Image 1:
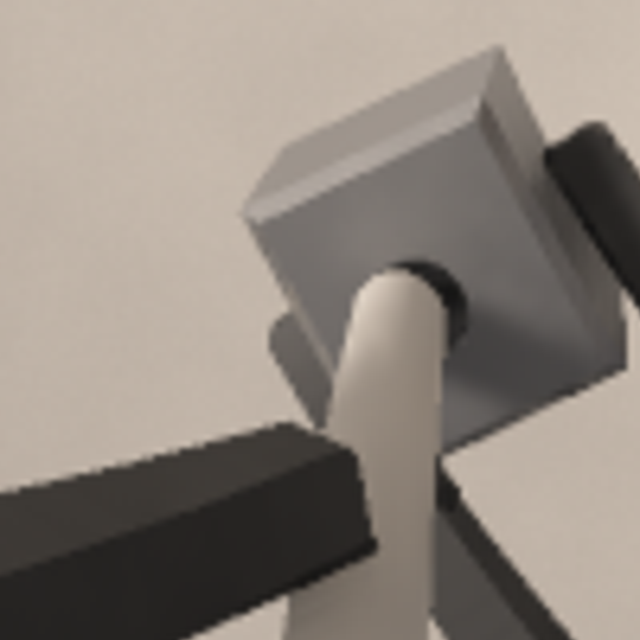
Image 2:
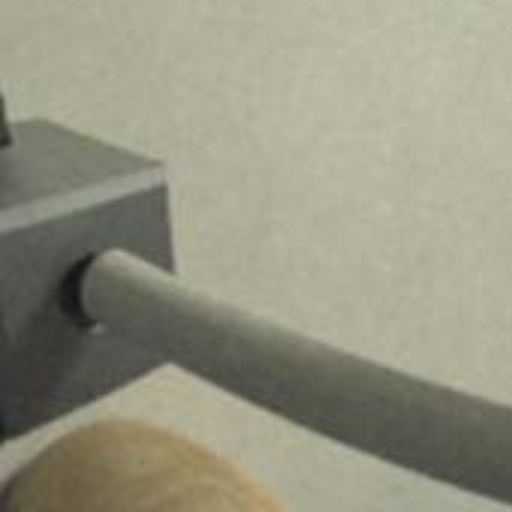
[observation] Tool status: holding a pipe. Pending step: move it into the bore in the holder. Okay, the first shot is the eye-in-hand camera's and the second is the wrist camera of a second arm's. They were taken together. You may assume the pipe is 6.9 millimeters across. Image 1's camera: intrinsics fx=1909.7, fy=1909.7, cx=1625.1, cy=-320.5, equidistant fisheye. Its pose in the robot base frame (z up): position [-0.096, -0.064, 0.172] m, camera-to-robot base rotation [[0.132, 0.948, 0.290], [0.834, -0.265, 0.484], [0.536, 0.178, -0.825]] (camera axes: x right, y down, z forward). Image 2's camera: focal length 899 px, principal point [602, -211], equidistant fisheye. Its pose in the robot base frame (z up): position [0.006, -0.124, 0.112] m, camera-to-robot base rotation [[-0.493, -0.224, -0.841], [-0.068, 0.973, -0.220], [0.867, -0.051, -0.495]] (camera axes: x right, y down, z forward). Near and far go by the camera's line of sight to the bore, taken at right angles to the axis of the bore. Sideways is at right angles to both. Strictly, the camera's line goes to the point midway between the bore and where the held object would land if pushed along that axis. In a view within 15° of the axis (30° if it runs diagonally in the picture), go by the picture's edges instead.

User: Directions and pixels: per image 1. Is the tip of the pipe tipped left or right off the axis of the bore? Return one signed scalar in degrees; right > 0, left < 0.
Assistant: -2
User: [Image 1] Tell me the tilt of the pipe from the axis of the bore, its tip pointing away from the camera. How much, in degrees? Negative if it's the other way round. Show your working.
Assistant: Tip at [399, 318]
50 mm back along its center line: [360, 603]
If it were straight, that would be at [314, 635]
The difference has a component of 45.3 px toward the camera
At about 17.83 px/mm, that's 45.3 / 17.83 = 2.5 mm
Its rear end leans asin(2.5 / 50) = 3° that way, so its tip points away from the camera
=> 3
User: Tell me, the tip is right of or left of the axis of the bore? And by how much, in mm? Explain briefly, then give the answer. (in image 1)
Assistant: Tip at [399, 318], bore at [420, 309]
Gap along the axis ≈ 2.1 mm
Pushed straight in, it lands at [402, 309]
Its miss has a component of 17.1 px left
Scale that way ≈ 13.55 px/mm
Offset = 17.1 / 13.55 = 1.3 mm
=> Left, 1.3 mm
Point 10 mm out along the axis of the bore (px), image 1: [408, 353]
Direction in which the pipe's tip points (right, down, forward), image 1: [-0.55, 0.04, 0.84]
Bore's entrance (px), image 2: [92, 293]
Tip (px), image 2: [110, 286]
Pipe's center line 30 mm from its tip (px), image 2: [410, 422]
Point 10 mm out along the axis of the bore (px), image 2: [171, 331]
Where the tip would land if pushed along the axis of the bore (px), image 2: [95, 278]
